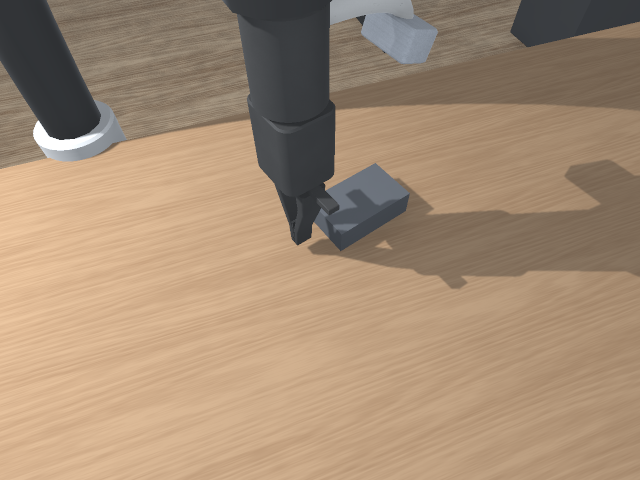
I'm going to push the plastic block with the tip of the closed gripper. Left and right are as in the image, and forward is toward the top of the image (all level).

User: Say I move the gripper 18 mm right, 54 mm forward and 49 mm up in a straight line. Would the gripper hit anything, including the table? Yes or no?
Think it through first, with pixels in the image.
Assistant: Path of the gripper's tip: (301, 237) to (319, 158)
Height above the table: 16 mm to 65 mm
Nothing is in the way.
Answer: No
